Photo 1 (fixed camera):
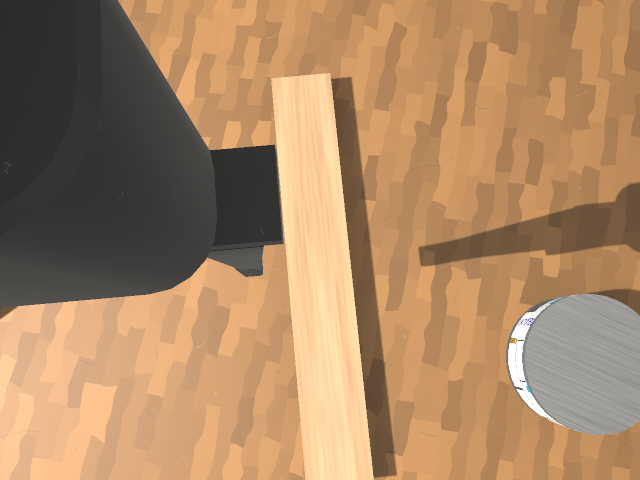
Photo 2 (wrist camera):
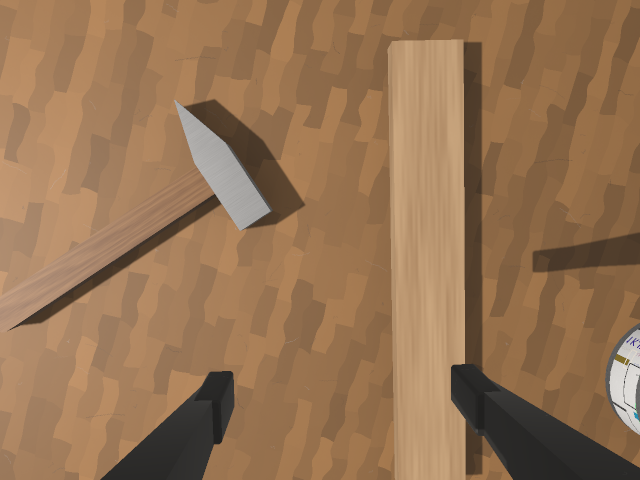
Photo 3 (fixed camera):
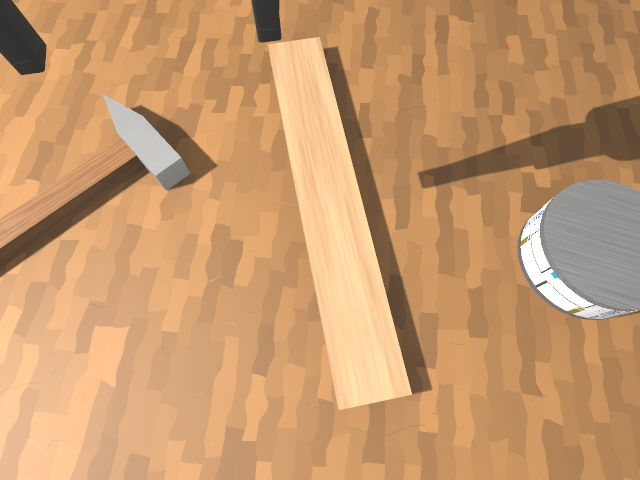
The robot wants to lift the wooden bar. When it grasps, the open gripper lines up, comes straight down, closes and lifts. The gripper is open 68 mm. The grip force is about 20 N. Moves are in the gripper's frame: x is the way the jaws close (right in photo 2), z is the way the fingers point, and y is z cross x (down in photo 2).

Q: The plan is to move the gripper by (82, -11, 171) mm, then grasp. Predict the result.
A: A finger hits the wooden bar on the way in.

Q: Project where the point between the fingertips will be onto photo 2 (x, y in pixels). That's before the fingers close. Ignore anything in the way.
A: (446, 270)

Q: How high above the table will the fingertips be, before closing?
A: -8 mm

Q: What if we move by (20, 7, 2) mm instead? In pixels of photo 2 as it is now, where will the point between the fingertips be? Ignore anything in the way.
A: (404, 402)

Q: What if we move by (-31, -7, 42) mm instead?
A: (257, 332)
